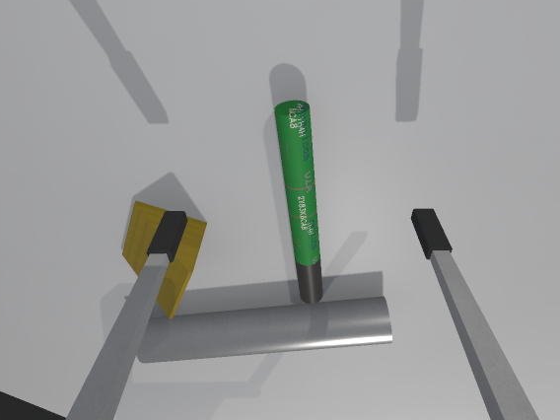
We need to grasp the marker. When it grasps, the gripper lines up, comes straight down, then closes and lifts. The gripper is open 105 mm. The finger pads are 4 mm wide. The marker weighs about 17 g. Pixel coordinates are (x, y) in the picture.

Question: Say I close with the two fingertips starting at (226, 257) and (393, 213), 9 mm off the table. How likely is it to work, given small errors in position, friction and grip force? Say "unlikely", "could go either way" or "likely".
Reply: could go either way
